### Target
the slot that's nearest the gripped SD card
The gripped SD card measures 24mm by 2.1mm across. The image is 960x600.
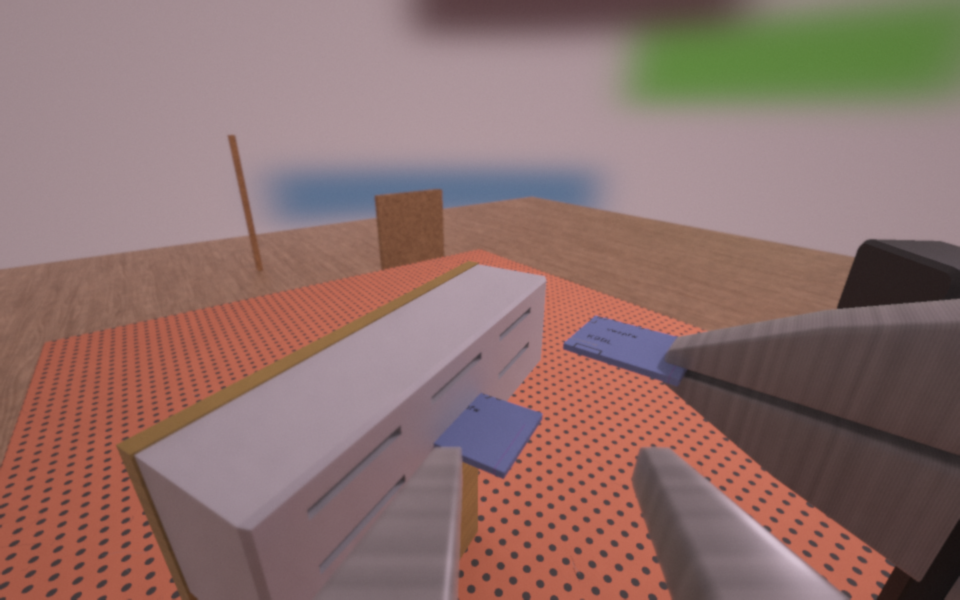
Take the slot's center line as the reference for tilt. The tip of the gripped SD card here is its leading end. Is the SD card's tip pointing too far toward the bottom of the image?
No
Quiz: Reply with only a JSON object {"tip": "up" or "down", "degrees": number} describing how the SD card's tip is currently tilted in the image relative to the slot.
{"tip": "up", "degrees": 3}
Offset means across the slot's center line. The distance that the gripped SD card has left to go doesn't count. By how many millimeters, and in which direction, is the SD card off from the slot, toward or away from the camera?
4 mm away from the camera
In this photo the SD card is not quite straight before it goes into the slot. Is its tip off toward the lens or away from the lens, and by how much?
Away from the lens, 7°
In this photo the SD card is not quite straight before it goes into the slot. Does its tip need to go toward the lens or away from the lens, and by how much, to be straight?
Toward the lens, 7°
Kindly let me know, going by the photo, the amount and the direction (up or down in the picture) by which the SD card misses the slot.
Up, 2 mm
